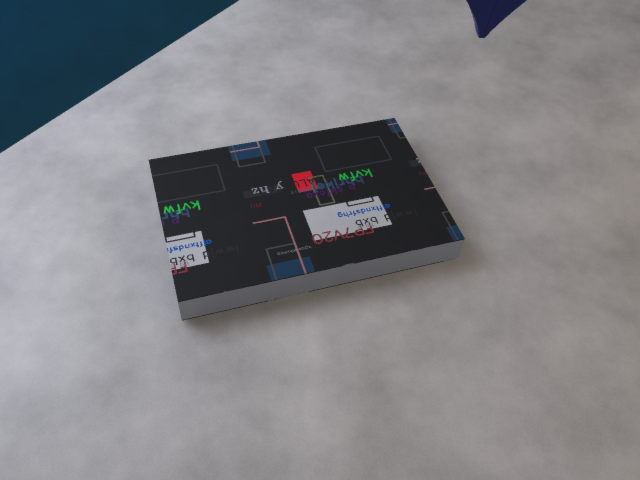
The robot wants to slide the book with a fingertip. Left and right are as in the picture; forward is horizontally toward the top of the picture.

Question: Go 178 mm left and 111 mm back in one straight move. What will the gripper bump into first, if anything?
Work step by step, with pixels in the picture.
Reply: Path of the gripper's tip: [480, 35] to [205, 131]
Height above the table: 134 mm to 134 mm
Nothing is in the way.
Answer: Nothing
